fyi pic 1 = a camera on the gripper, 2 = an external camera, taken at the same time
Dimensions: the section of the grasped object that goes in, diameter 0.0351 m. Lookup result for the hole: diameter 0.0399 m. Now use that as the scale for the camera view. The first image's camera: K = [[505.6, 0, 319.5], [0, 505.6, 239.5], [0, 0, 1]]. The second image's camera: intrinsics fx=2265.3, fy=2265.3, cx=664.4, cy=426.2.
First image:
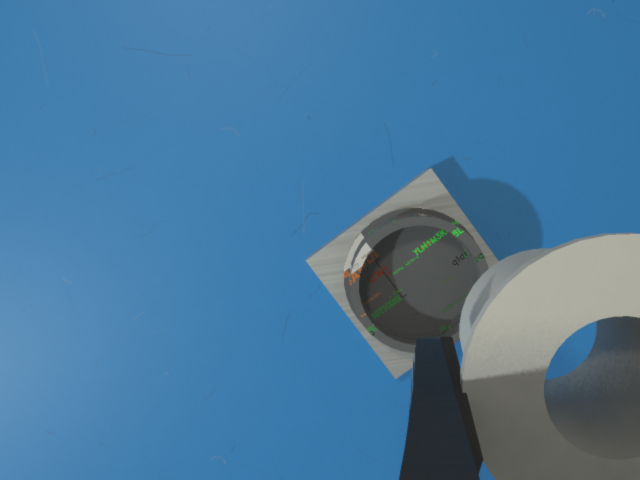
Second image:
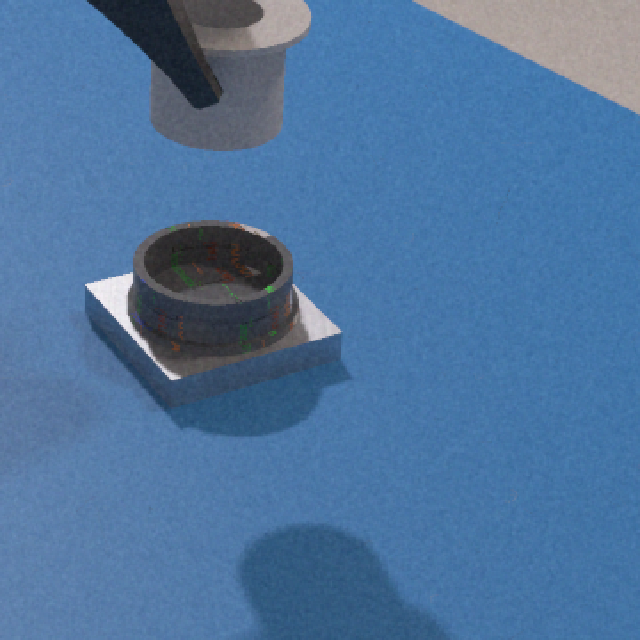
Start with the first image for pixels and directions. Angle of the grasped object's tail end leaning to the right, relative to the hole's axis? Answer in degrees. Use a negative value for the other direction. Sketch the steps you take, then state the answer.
Leading end at (542, 329)
30 mm back along its center line: (612, 383)
If it were straight, that would be at (617, 386)
The difference has a component of 4.7 px to the left
At about 6.55 px/mm, that's 4.7 / 6.55 = 0.7 mm
Its tail end leans asin(0.7 / 30) = 1° that way, so its leading end points to the right
Answer: -1
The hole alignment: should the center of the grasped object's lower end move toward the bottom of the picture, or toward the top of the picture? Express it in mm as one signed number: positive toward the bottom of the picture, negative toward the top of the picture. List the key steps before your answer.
Leading end at (542, 329), hole at (419, 286)
Gap along the axis ≈ 56.2 mm
Pushed straight in, it lands at (474, 277)
Its miss has a component of 8.7 px toward the top of the picture
Scale that way ≈ 3.01 px/mm
Offset = 8.7 / 3.01 = 2.9 mm
Answer: 2.9
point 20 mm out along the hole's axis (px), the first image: (430, 300)
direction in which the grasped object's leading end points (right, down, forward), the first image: [0.07, -0.11, 0.99]
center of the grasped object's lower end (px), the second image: (216, 120)
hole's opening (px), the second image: (213, 261)
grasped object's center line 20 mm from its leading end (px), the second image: (218, 52)
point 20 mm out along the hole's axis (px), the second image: (214, 202)
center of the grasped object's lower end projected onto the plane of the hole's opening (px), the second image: (214, 294)
